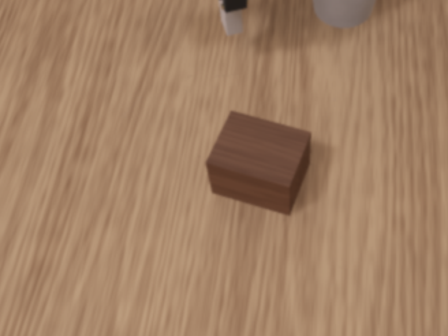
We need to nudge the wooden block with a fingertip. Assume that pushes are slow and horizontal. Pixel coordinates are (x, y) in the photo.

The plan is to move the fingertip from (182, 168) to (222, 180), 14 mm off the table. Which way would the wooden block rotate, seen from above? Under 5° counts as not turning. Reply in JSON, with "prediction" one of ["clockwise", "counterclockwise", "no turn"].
{"prediction": "counterclockwise"}
